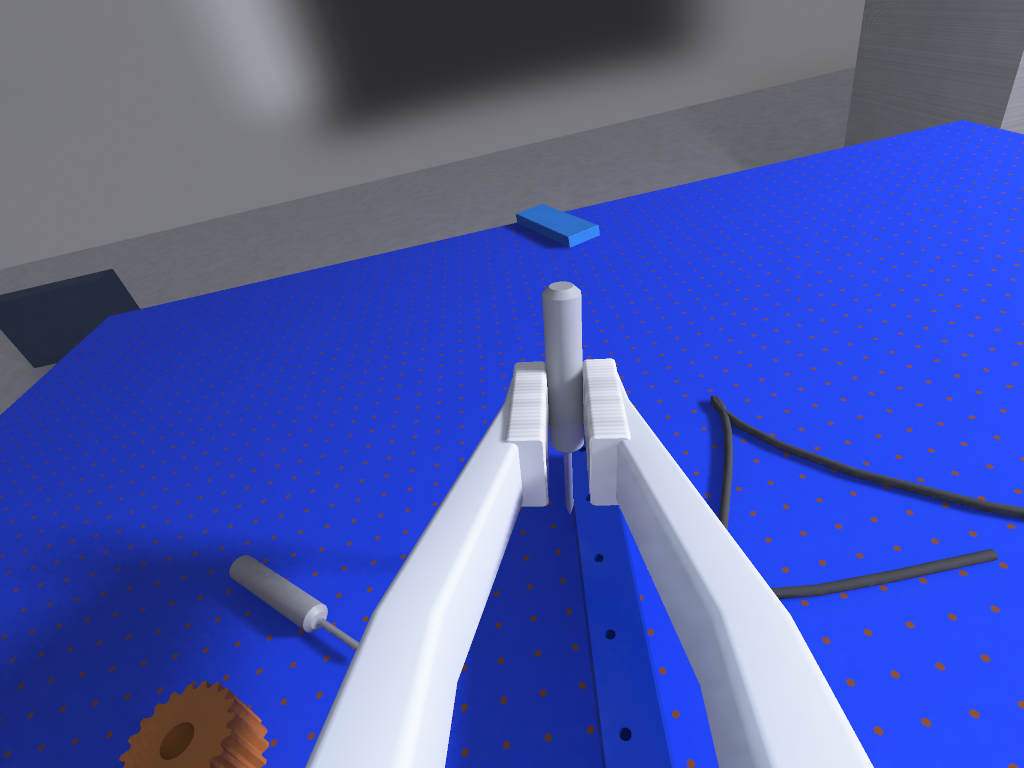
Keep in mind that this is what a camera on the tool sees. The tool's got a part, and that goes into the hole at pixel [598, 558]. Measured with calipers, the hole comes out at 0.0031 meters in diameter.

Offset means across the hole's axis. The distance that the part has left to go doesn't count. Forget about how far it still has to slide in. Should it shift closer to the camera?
Yes

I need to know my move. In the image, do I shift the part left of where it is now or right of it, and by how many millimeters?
Right of it, 7 mm

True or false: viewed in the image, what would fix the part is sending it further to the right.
True

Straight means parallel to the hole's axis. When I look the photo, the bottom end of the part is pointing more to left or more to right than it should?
left

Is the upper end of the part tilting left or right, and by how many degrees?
Right, 7.0 degrees

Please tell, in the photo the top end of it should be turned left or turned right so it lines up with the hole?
left

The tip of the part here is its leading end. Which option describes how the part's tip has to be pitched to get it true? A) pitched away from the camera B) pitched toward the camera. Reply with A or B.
A
